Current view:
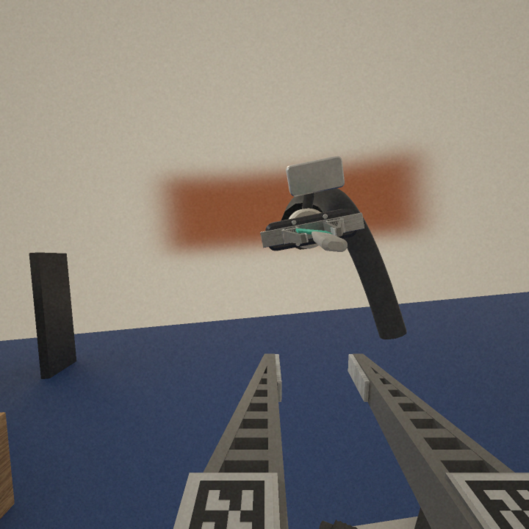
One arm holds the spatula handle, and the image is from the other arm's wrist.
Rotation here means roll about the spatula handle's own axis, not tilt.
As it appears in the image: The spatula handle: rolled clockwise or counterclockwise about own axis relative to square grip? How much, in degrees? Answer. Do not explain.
16 degrees clockwise

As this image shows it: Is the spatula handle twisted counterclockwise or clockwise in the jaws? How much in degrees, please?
16 degrees clockwise

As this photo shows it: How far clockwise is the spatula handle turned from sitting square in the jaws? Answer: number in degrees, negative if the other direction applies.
+16
